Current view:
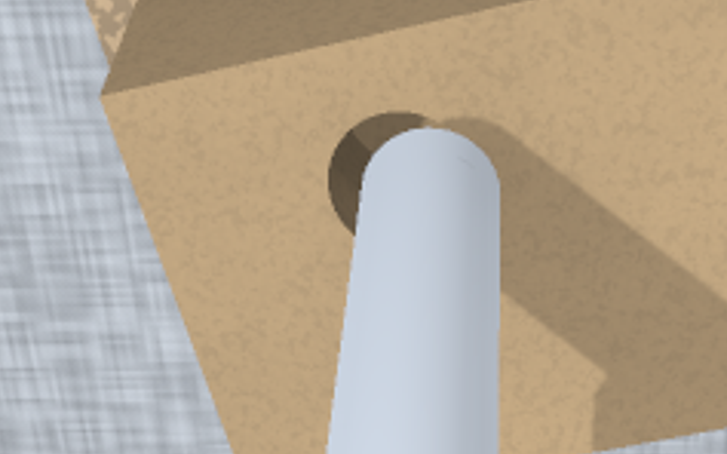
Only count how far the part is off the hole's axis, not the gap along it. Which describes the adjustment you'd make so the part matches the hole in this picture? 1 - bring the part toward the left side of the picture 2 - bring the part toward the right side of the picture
1

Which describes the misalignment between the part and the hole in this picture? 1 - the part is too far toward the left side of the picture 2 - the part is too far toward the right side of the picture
2

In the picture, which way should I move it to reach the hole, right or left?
left

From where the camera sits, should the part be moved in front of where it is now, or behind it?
behind

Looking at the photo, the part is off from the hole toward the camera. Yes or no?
Yes

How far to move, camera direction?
3.0 mm away from the camera.
